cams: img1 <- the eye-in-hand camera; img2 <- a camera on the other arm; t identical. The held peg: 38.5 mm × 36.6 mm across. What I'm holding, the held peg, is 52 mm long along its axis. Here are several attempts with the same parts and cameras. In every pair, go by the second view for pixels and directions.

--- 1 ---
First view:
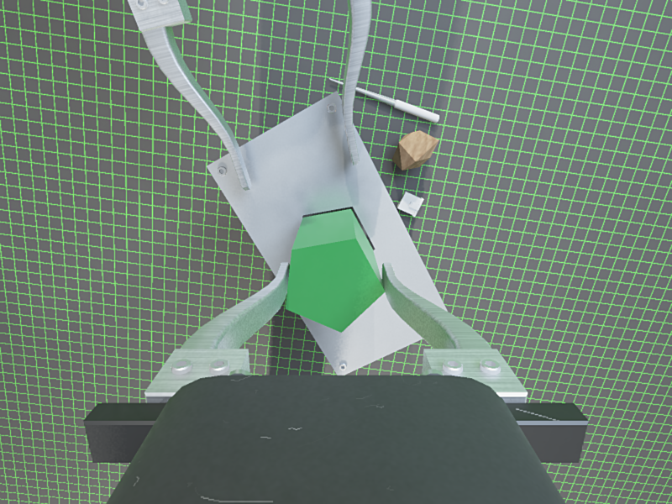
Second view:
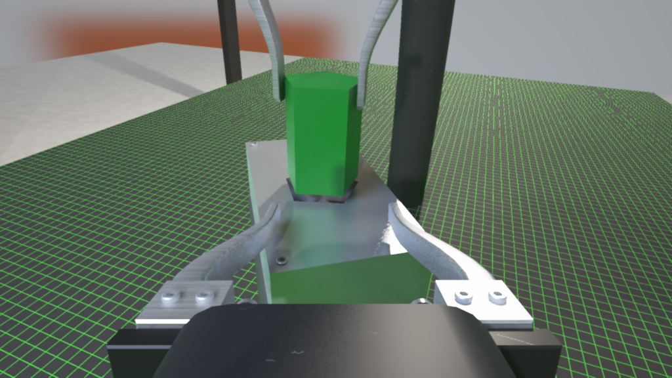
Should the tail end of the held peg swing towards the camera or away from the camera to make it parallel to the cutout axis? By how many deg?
0°

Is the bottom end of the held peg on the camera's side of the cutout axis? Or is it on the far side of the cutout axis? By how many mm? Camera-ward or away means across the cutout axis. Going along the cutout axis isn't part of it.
camera's side, 0.6 mm
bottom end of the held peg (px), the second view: (321, 179)
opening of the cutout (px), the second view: (321, 185)
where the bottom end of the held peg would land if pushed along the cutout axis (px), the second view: (321, 186)

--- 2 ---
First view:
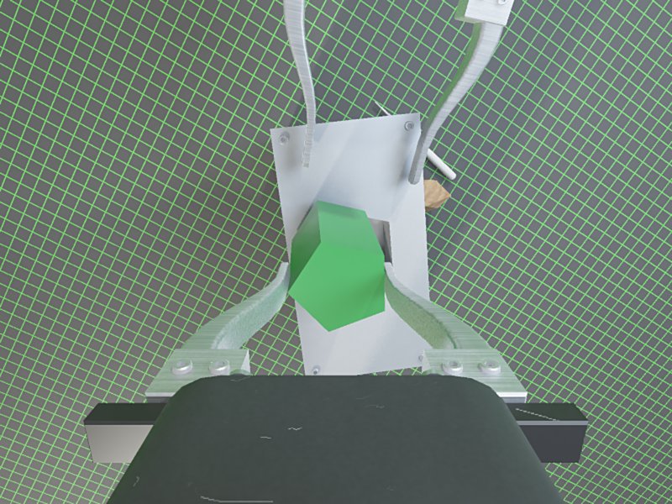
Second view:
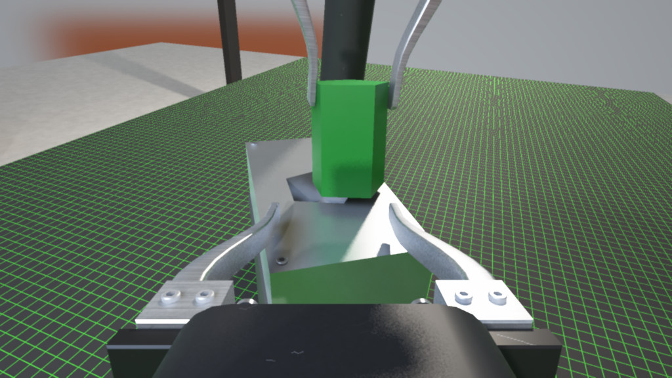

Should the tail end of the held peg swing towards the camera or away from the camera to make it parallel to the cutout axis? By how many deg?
towards, 9°

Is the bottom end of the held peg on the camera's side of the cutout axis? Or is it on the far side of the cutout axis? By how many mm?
camera's side, 5.5 mm
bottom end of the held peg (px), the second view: (347, 186)
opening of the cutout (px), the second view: (321, 185)
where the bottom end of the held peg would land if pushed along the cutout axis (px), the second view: (347, 191)
